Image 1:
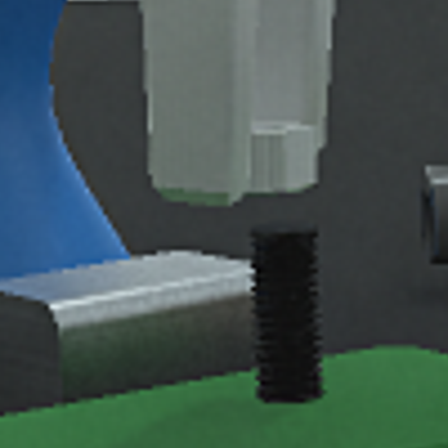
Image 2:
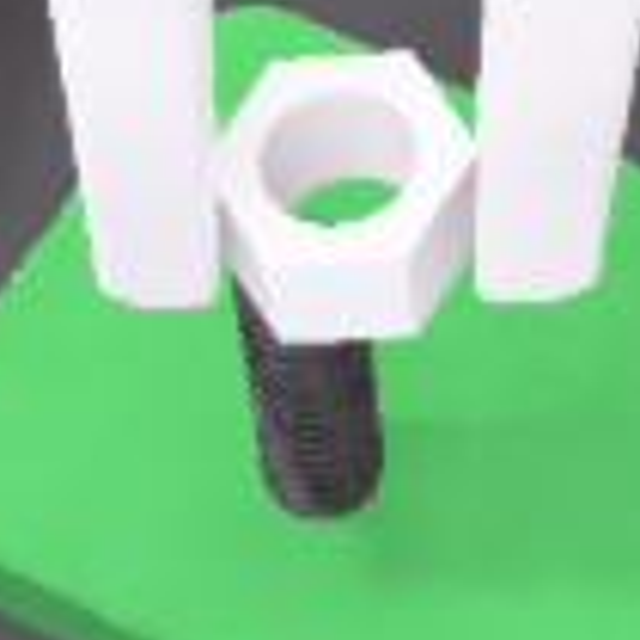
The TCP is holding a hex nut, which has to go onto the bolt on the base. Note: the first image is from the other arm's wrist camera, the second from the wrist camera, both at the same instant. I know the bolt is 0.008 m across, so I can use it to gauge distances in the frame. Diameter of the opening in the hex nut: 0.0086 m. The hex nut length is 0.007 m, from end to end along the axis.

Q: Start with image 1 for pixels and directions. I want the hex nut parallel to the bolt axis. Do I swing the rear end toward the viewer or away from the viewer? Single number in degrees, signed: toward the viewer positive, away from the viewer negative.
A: 2

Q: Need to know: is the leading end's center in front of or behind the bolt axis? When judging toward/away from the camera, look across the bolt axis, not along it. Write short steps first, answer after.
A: Image 1: leading end at (250, 188), bolt at (282, 226)
Image 2: leading end at (351, 243), bolt at (297, 270)
Let g be the gap along the axis, d the offset away from image 1's camera, and s the offset to the right in image 1
s ≈ -3.4 mm
In image 1 it looks 4.4 mm out along the axis: 0.99 g + 0.16 d = 4.4
In image 2 it looks 3.2 mm across the axis (right is positive): -0.95 d - 0.33 s = 3.2
Solving: g = 4.8 mm, d = -2.2 mm
So: In front

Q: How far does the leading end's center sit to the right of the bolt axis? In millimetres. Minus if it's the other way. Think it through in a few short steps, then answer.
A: Leading end at (250, 188), bolt at (282, 226)
Gap along the axis ≈ 4.8 mm
Pushed straight on, it lands at (252, 231)
Its miss has a component of 30.9 px to the left
Scale that way ≈ 8.95 px/mm
Offset = 30.9 / 8.95 = 3.5 mm
So: -3.5

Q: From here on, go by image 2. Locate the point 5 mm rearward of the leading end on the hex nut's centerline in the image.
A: (341, 180)

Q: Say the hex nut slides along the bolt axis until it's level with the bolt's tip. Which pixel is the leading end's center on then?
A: (357, 300)
